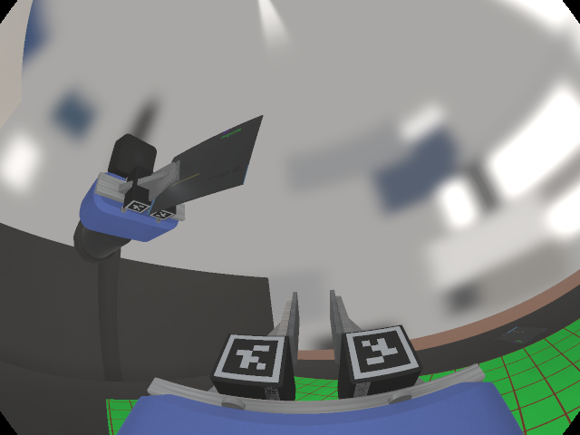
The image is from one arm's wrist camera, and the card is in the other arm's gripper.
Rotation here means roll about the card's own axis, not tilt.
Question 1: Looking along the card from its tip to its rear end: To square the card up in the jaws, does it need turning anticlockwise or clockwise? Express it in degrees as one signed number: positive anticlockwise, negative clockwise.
16

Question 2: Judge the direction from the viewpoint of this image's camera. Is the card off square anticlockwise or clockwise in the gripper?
Clockwise
